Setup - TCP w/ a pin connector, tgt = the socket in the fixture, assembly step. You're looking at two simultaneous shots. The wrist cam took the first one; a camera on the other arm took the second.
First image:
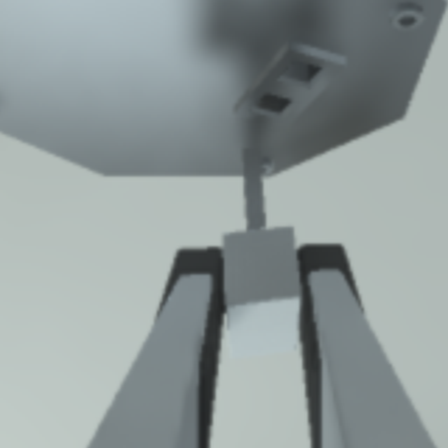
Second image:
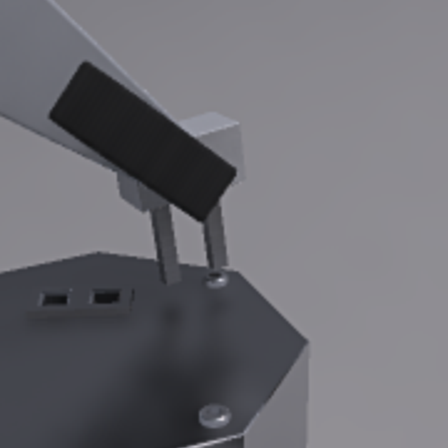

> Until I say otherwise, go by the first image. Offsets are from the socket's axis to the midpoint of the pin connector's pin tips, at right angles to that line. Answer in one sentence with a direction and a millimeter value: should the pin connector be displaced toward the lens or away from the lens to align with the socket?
It should be displaced 26.0 mm toward the lens.
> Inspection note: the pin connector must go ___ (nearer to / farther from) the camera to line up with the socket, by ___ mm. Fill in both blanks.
Nearer to, 26.0 mm
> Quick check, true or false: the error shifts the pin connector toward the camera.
False
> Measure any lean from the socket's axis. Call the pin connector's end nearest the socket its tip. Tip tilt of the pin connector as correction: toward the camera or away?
As correction, the tip should be tilted 4° toward the camera.
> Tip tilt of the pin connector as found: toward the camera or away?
As found, the tip is tilted 4° away from the camera.
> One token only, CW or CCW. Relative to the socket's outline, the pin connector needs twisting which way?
CW
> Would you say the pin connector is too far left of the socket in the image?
Yes
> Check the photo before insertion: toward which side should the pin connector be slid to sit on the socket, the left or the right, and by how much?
The right, 7.5 mm
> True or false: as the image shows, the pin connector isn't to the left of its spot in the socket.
False
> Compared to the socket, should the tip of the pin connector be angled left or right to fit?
Right.
